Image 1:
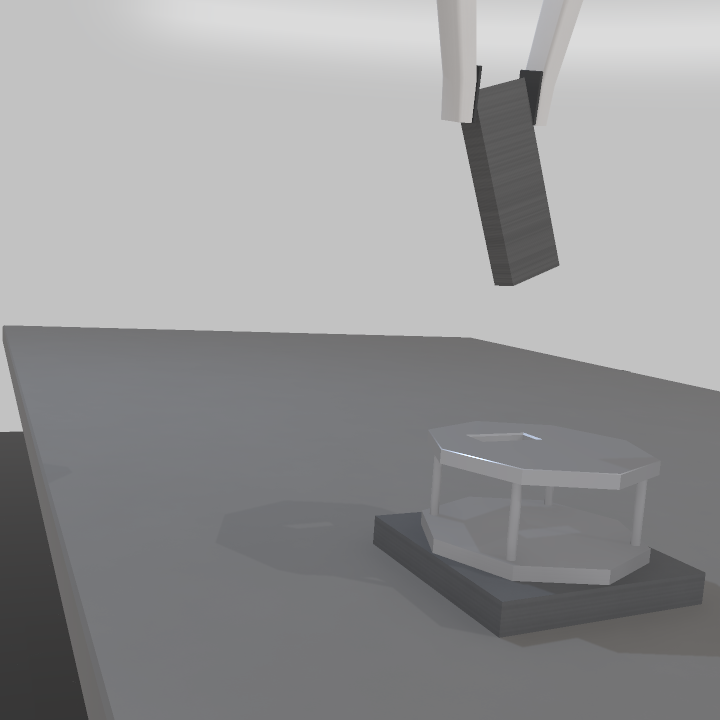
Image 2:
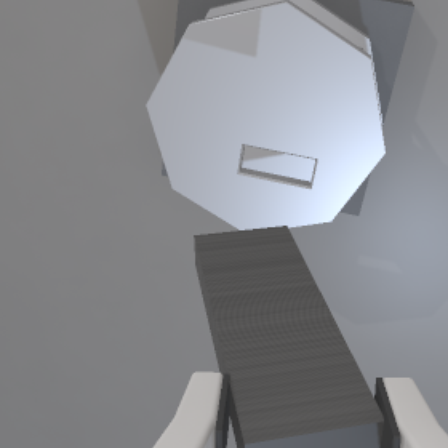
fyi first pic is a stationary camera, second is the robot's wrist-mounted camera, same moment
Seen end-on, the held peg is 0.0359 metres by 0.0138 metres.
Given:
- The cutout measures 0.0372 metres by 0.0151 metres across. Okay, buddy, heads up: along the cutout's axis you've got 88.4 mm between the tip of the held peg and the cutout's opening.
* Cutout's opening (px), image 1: (504, 437)
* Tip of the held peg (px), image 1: (527, 275)
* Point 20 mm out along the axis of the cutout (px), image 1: (507, 401)
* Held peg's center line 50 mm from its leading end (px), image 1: (509, 182)
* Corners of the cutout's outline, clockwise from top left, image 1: (467, 435), (523, 433), (539, 439), (483, 441)
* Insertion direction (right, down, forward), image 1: [-0.07, 0.99, 0.12]
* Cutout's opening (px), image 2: (277, 166)
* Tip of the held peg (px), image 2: (241, 245)
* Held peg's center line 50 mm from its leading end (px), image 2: (270, 327)
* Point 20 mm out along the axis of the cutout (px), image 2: (272, 182)
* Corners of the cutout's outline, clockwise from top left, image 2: (243, 145), (315, 160), (309, 187), (239, 172)
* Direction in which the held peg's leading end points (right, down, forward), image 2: [-0.20, -0.48, 0.85]
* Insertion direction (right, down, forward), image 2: [0.15, -0.44, 0.88]
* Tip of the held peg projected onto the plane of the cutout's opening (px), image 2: (269, 161)
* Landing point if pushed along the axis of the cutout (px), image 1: (512, 437)
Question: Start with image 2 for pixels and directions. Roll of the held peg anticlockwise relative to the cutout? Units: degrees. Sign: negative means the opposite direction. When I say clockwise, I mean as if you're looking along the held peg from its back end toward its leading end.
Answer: 9
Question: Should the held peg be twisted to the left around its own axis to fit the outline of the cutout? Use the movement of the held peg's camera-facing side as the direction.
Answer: No
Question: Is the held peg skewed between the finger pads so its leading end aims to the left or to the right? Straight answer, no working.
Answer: Left
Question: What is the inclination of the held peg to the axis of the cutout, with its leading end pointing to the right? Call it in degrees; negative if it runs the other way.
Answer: -20
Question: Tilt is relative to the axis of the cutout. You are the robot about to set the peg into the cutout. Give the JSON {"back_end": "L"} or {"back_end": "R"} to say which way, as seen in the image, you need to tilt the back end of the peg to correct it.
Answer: {"back_end": "L"}
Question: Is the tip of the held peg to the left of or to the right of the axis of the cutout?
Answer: Left
